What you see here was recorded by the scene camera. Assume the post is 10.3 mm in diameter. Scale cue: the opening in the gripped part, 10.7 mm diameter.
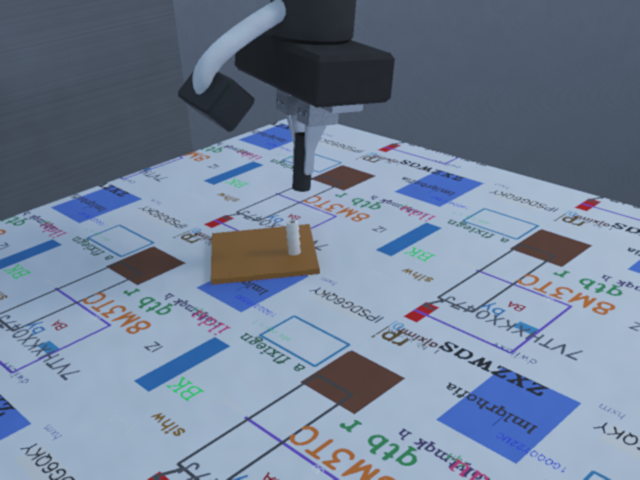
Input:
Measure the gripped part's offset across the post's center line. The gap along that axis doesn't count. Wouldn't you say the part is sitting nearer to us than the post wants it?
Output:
Yes

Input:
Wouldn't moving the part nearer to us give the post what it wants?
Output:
No

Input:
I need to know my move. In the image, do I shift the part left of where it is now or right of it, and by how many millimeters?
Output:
Left of it, 9 mm

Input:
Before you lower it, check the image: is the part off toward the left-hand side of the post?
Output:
No

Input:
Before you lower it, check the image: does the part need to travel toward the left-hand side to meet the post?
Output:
Yes

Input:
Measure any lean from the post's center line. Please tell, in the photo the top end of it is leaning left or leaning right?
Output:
right

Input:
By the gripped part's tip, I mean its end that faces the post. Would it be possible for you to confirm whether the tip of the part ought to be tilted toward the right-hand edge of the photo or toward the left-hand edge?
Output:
It ought to be tilted toward the right-hand edge.
